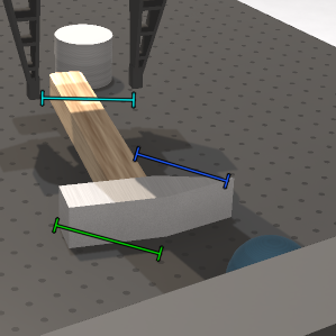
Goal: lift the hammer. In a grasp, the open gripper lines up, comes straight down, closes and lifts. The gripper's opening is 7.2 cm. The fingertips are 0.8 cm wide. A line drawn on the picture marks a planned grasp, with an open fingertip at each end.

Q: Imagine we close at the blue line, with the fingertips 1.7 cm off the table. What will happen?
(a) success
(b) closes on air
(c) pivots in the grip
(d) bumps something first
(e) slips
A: d
